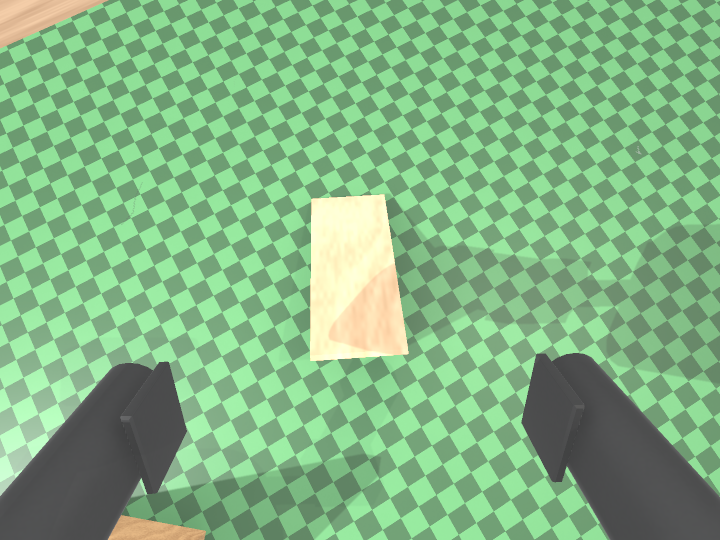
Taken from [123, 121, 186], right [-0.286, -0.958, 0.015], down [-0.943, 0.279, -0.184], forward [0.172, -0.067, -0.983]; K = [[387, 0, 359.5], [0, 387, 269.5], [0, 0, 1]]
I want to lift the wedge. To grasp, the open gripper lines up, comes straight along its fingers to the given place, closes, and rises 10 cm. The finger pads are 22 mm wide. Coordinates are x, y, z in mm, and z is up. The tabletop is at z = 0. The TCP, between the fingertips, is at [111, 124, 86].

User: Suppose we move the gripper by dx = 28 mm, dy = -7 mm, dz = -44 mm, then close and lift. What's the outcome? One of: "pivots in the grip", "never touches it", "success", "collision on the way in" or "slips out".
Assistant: never touches it

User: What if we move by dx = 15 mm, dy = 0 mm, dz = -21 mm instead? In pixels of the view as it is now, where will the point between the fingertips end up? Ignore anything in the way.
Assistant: [340, 337]

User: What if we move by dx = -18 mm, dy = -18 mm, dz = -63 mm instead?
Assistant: [410, 403]
